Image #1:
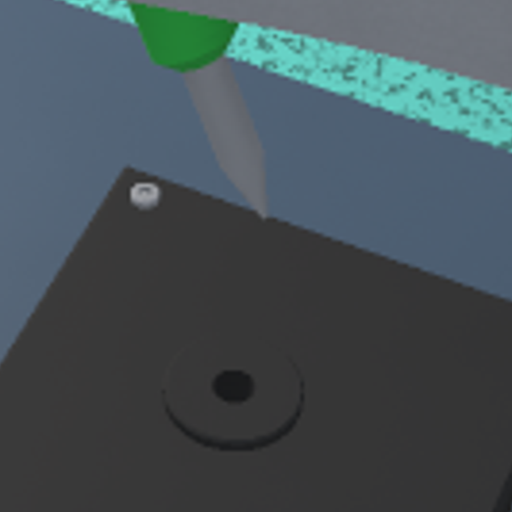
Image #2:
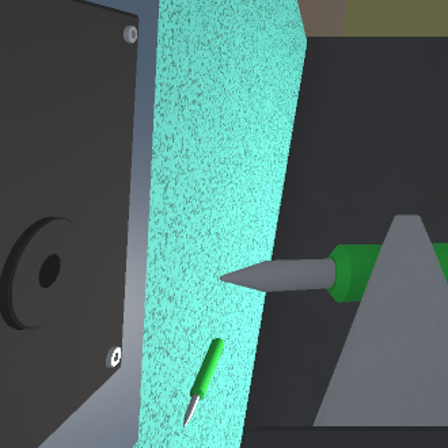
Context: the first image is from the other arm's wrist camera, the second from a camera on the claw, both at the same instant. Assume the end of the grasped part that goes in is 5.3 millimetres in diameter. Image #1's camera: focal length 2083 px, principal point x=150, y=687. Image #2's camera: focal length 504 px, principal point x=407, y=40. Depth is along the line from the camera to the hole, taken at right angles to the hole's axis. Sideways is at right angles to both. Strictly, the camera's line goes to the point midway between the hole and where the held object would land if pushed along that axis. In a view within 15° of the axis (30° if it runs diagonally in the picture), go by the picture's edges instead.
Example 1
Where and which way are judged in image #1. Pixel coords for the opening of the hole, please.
x=234, y=386

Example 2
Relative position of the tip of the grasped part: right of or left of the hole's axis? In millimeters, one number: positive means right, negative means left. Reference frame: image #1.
1.4

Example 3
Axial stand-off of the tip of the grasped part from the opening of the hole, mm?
31.4 mm

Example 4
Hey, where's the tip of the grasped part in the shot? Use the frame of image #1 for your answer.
x=264, y=216

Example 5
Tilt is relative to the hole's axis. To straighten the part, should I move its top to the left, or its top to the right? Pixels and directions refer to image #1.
Top to the right

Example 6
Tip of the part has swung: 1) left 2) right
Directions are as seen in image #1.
2

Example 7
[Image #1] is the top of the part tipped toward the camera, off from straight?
no

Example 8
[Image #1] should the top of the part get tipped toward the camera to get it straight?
yes

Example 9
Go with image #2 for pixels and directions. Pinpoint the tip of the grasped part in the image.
x=220, y=278

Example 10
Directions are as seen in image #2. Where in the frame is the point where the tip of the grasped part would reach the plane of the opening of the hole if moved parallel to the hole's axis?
x=45, y=278

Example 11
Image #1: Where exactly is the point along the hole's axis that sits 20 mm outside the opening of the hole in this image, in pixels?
x=245, y=283

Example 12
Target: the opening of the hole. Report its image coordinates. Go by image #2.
x=50, y=270

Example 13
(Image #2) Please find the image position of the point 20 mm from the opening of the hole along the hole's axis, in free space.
x=160, y=270

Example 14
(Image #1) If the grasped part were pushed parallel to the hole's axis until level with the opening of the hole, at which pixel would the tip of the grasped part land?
x=244, y=384

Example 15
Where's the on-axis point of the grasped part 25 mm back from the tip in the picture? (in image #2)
x=348, y=272

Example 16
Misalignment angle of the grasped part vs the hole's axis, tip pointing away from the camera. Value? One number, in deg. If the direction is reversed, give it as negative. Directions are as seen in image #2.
-31.3

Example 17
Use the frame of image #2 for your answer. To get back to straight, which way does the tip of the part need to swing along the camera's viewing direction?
Away from the camera
